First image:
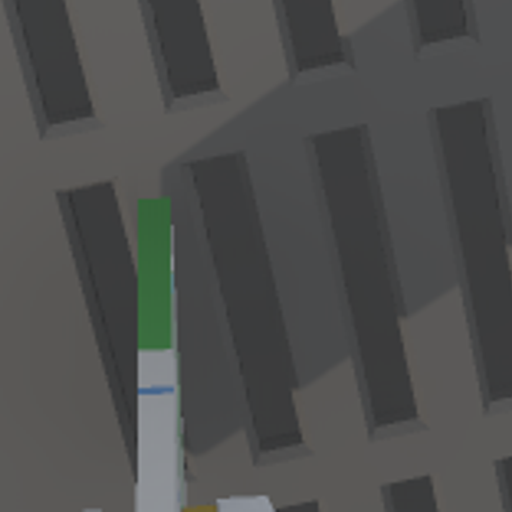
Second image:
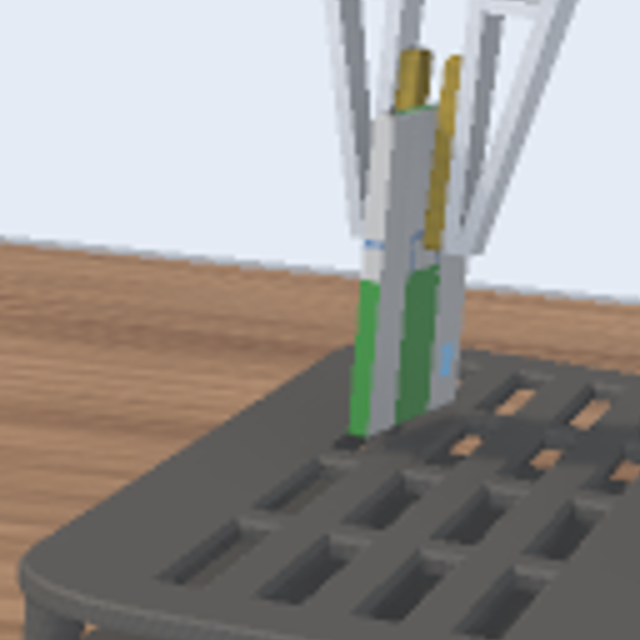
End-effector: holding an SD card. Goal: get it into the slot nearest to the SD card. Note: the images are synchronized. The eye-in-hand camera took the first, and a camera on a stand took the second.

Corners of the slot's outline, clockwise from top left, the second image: [335, 447], [391, 405], [420, 409], [365, 452]
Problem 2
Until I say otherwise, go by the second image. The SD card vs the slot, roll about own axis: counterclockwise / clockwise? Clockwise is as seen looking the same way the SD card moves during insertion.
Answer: Clockwise
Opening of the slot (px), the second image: [379, 427]
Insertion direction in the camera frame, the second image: [-0.11, 0.97, 0.22]
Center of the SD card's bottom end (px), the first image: [162, 343]
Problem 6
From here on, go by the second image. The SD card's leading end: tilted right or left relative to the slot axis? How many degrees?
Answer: Right, 2.1°
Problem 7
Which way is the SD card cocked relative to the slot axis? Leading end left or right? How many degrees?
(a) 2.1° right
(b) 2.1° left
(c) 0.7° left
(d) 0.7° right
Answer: a
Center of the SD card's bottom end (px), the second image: [403, 417]
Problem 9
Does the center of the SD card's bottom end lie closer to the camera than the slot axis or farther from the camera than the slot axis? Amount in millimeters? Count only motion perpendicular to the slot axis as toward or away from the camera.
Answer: Closer, 0.2 mm
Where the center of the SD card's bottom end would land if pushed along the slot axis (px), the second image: [401, 431]
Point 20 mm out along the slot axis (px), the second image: [402, 236]
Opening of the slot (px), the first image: [129, 340]
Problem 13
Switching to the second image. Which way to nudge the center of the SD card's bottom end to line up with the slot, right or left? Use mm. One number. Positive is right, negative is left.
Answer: -2.3
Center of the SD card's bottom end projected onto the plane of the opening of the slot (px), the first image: [161, 330]
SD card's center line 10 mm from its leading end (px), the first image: [163, 443]
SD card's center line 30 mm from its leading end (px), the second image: [427, 126]
